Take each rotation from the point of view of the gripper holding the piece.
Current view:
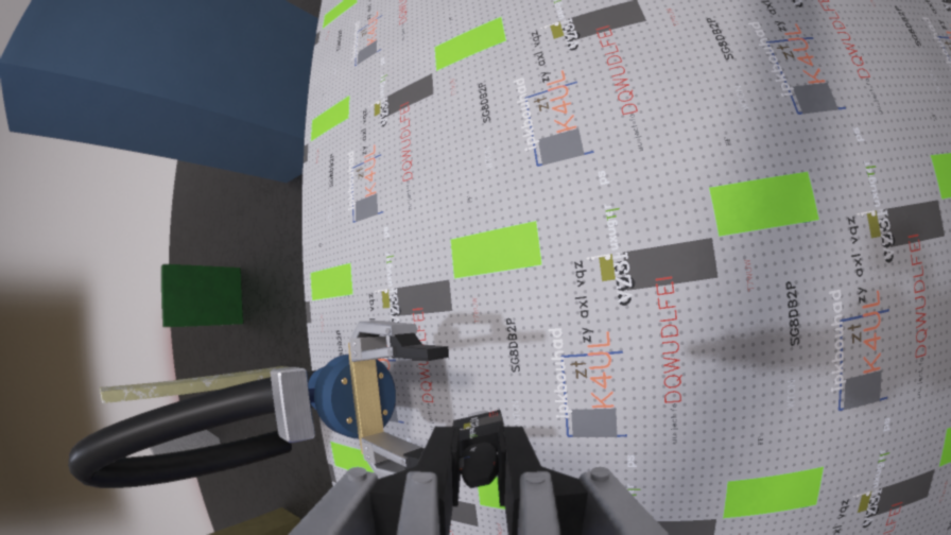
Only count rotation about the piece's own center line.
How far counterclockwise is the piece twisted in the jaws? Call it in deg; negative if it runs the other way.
15
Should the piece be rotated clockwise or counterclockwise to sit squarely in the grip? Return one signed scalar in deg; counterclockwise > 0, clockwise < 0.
-15
